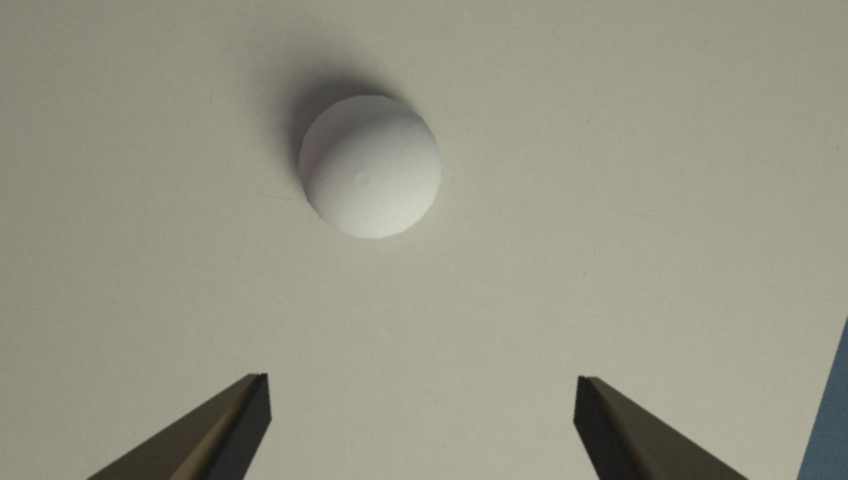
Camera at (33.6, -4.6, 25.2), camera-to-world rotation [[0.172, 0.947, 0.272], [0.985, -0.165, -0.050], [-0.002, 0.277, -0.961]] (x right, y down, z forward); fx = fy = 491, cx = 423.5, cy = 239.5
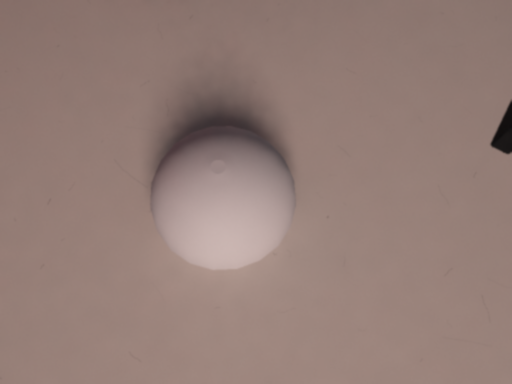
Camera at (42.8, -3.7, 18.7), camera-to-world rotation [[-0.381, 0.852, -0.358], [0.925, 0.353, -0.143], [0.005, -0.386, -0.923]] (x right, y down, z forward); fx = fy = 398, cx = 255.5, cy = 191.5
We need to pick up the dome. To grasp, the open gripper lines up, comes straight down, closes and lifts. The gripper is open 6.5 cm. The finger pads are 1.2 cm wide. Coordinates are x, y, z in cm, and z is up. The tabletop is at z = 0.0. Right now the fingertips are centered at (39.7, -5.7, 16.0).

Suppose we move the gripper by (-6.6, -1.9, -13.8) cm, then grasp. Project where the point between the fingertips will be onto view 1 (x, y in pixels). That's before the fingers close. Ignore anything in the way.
(357, 97)

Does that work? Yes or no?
No
